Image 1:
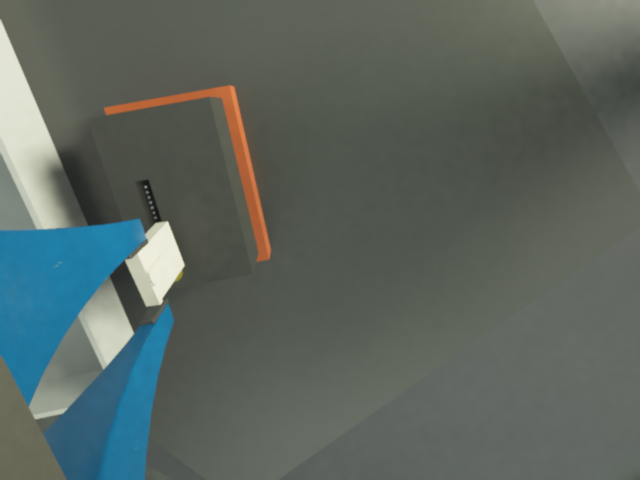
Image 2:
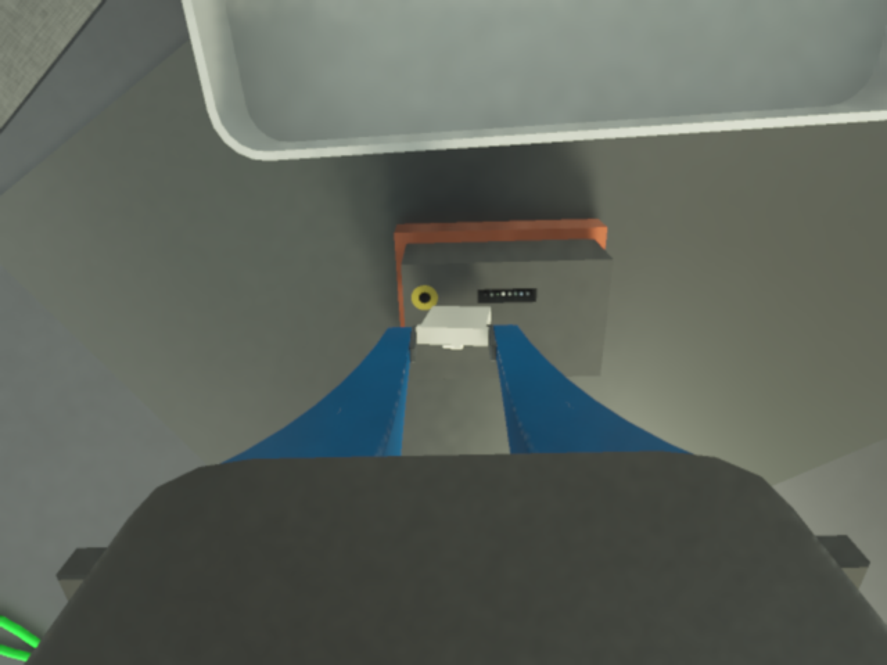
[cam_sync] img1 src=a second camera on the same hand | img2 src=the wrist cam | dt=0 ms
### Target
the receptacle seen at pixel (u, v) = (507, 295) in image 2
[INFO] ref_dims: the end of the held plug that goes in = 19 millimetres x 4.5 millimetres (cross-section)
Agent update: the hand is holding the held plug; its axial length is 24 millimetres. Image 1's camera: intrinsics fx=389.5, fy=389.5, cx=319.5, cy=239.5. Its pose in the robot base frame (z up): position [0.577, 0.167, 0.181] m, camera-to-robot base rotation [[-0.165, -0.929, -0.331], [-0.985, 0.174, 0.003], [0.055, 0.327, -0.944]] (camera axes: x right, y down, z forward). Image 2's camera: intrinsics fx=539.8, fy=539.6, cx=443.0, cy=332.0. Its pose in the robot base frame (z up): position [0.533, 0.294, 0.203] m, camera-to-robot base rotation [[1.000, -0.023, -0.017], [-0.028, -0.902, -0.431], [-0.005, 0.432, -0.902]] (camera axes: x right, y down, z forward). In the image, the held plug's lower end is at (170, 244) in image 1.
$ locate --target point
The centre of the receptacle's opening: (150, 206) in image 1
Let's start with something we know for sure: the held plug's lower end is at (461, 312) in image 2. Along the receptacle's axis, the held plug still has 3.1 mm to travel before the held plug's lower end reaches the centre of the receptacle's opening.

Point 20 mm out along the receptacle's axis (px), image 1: (128, 221)
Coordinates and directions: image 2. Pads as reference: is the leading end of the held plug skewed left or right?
Right
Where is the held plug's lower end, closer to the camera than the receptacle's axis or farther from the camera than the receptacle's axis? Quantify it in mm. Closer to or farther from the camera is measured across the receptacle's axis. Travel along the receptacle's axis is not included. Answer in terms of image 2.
Farther, 2.0 mm
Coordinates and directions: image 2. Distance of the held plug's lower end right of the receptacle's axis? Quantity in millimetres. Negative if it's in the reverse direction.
-15.6
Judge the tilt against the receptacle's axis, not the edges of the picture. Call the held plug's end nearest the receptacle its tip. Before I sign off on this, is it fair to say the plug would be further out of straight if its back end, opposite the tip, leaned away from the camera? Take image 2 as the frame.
No
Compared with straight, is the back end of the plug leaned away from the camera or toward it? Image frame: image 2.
Toward the camera
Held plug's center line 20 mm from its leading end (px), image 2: (453, 331)
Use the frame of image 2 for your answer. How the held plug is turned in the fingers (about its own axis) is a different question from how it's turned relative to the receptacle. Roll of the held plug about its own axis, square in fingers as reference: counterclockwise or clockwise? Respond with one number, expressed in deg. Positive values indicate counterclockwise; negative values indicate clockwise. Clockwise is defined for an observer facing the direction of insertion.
-1
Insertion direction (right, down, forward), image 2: [0.01, -0.43, 0.90]
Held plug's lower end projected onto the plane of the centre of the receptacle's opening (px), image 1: (173, 241)
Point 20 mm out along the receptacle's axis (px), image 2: (513, 320)
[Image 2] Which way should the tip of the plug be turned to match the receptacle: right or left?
Left
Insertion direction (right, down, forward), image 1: [-0.05, -0.33, 0.94]
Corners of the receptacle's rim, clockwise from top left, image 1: (134, 181), (148, 179), (164, 229), (151, 231)
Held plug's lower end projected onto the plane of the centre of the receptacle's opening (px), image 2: (461, 309)
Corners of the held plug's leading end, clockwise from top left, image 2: (432, 305), (490, 306), (490, 320), (433, 318)
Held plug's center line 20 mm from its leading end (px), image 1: (147, 273)
